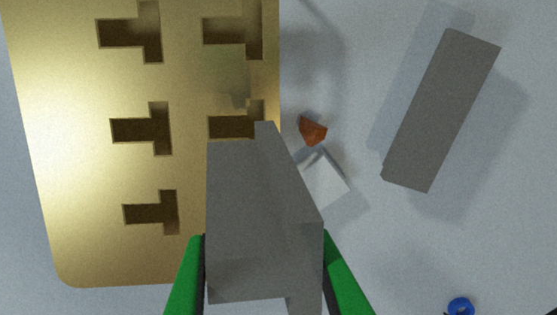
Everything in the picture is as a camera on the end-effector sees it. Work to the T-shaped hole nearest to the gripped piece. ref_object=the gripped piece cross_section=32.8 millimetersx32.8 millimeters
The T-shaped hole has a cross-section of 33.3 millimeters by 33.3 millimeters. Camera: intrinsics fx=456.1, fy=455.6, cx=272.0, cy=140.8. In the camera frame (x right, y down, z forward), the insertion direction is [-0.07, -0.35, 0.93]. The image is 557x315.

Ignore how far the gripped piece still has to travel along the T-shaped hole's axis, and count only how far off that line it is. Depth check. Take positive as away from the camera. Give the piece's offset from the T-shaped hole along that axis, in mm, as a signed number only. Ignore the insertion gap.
-3.4

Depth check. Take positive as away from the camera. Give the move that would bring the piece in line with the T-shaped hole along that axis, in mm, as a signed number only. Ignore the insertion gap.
+3.4

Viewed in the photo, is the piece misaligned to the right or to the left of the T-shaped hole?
Right

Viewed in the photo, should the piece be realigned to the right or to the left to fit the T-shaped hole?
Left

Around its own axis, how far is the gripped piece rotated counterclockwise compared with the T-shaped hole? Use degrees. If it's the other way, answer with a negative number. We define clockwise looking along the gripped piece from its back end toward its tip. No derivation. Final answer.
0.0

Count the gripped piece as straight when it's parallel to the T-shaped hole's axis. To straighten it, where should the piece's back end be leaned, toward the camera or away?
It should be leaned away from the camera.

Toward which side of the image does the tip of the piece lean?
Left

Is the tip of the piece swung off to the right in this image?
No.

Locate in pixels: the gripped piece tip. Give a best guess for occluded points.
(241, 153)

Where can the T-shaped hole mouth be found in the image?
(236, 127)

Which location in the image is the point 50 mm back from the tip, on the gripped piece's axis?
(249, 196)

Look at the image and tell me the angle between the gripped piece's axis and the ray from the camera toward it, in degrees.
20.0 degrees

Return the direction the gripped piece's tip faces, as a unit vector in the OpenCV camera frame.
[-0.13, -0.31, 0.94]

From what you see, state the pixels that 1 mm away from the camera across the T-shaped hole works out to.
1.6

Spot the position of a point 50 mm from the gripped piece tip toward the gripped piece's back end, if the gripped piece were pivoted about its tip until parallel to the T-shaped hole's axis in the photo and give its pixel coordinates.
(241, 201)

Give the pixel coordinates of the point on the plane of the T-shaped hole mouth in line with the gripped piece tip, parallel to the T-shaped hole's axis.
(240, 122)

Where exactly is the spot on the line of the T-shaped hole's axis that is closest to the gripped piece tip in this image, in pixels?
(235, 160)

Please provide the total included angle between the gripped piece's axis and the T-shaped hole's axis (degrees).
4.4 degrees
